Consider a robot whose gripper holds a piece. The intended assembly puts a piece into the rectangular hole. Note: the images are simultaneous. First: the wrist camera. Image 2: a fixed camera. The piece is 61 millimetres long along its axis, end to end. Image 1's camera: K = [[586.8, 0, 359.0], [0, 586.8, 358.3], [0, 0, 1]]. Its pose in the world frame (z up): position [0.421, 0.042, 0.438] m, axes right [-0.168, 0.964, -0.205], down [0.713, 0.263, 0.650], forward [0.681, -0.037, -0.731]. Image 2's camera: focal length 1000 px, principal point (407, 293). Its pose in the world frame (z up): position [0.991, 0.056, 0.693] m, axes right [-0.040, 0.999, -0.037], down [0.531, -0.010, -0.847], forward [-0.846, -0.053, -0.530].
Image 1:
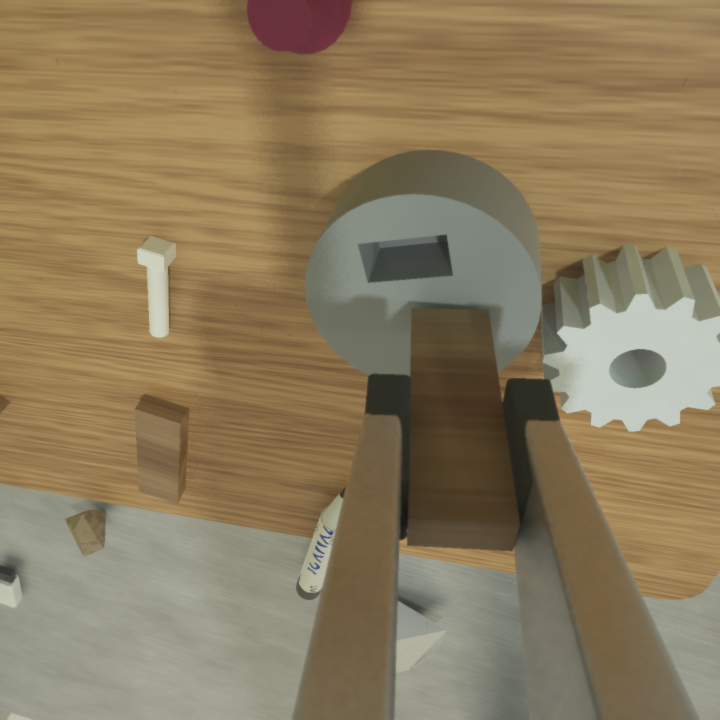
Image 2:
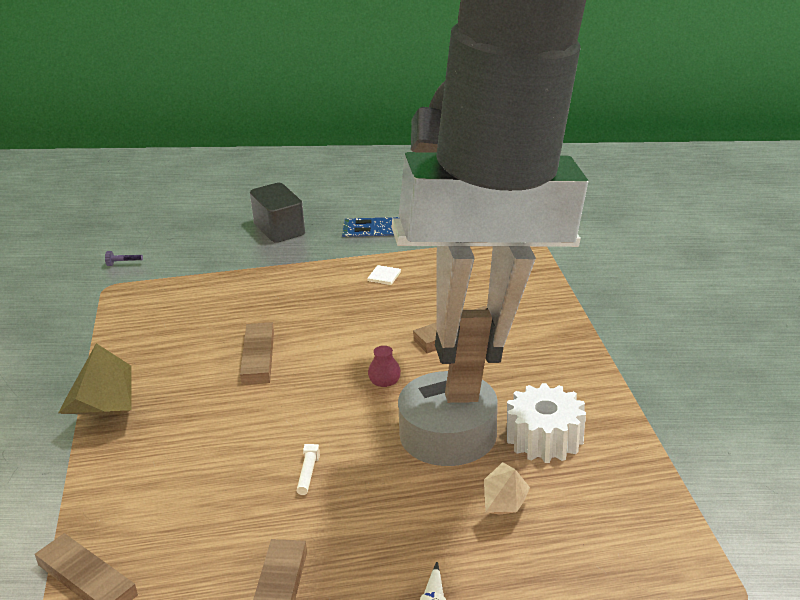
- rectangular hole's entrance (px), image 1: (405, 259)
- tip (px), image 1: (448, 322)
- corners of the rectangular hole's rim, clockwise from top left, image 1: (357, 243), (446, 234), (453, 275), (367, 282)
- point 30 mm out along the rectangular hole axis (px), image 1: (383, 336)
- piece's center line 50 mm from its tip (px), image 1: (458, 485)
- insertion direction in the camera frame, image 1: [0.21, -0.65, 0.73]
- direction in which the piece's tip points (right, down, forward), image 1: [0.08, -0.67, 0.74]
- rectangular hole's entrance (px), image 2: (437, 388)
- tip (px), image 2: (461, 398)
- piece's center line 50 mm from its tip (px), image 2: (472, 329)
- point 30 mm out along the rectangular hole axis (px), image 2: (436, 349)
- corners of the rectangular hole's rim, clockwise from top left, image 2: (417, 388), (450, 379), (457, 389), (424, 398)
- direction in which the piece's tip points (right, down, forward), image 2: [-0.09, 0.85, 0.52]
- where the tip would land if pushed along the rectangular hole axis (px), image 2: (461, 401)
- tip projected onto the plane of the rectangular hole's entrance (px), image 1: (449, 315)
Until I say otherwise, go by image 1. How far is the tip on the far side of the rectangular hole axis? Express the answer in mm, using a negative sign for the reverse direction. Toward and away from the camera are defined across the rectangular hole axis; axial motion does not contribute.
13.9
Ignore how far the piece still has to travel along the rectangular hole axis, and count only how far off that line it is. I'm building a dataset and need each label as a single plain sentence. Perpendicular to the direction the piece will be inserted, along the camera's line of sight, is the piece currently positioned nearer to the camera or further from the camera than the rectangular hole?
It is positioned further from the camera.
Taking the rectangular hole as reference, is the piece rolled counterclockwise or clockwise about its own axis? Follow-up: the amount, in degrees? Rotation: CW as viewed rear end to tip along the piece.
clockwise, 12°
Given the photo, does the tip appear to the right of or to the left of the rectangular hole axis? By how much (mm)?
right, 13.7 mm
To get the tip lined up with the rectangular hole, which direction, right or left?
left
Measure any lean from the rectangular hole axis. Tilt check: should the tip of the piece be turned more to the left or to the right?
right
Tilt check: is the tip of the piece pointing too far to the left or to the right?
left
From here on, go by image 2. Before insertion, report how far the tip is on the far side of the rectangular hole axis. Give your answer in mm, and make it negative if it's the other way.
-13.0
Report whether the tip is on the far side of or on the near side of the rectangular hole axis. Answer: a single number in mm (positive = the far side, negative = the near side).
-13.0
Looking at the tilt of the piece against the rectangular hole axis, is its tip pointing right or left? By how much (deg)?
left, 7°
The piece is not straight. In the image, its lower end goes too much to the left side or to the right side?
left
